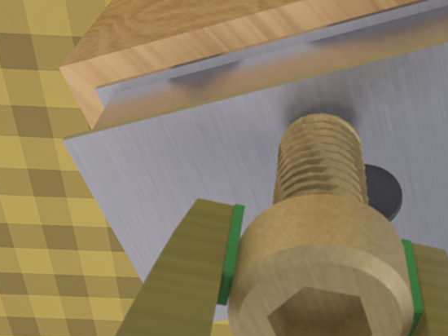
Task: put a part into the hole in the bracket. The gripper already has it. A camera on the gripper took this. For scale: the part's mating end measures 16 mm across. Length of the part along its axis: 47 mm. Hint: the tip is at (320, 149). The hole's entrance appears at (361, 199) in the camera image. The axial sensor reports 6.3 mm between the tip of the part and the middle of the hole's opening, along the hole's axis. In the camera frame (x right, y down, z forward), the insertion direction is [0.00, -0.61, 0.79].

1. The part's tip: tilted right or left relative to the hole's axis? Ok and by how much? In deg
0.0°
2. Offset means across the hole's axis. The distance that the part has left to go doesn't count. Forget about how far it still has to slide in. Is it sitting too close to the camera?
Yes
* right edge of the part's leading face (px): (359, 147)
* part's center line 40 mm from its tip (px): (320, 292)
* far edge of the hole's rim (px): (362, 232)
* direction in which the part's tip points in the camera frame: [0.00, -0.61, 0.79]
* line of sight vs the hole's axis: 33.9°
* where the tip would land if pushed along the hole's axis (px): (320, 133)
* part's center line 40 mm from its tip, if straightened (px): (320, 292)
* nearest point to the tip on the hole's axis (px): (363, 217)
